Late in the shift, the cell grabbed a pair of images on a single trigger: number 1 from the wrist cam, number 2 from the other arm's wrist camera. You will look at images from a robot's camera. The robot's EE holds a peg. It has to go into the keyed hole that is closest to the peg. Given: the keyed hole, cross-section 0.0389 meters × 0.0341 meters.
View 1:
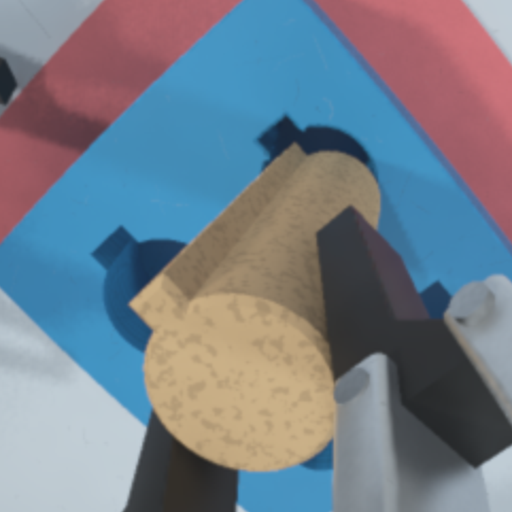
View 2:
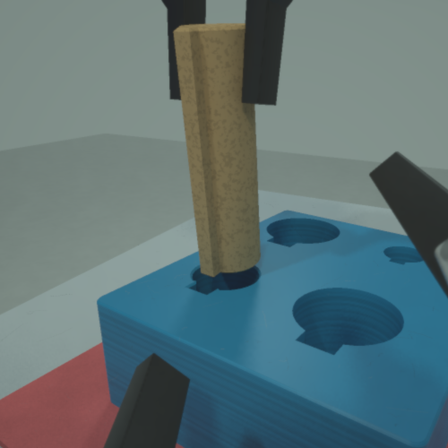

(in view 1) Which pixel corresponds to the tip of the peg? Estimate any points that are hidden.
(330, 200)

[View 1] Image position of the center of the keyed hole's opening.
(319, 181)

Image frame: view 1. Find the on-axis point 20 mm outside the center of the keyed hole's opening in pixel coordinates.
(316, 203)

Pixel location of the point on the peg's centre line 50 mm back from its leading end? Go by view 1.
(304, 256)

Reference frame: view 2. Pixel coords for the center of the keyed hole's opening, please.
(225, 273)

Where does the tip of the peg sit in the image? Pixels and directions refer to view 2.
(231, 258)

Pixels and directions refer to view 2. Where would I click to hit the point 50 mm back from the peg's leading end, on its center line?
(224, 165)

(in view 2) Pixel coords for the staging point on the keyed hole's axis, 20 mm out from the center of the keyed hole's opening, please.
(225, 237)

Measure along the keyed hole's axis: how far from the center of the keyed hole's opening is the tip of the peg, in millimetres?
6.4 mm

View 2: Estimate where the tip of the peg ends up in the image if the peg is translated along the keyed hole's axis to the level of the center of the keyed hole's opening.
(231, 270)

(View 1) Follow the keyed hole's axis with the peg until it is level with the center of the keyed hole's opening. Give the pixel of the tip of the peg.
(330, 193)

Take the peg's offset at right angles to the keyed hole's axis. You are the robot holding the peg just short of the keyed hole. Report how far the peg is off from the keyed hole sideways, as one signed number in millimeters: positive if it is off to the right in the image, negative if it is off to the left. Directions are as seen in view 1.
+3.8 mm

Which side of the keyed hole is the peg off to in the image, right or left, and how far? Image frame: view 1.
Right, 3.8 mm

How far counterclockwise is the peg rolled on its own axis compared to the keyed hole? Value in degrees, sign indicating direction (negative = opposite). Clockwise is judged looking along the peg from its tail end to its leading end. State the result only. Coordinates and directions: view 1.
2

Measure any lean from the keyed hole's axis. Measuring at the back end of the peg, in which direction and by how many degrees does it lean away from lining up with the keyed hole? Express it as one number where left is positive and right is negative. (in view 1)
+6°

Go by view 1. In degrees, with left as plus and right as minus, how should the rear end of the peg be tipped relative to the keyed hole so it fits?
-6°

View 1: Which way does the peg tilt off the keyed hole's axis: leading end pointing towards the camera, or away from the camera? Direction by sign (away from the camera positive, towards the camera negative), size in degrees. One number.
4

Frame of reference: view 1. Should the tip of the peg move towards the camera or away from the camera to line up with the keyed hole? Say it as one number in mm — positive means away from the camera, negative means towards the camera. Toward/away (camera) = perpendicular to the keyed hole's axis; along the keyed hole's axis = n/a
-3.5

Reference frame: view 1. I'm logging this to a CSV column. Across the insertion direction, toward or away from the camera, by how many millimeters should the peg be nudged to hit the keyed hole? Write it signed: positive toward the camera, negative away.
3.5

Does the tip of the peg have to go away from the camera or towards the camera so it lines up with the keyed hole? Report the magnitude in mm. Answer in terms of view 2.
Towards, 4.2 mm

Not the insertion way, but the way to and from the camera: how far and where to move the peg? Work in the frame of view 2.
4.2 mm closer to the camera

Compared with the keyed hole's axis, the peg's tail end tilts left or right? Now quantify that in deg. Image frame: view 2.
Left, 3°
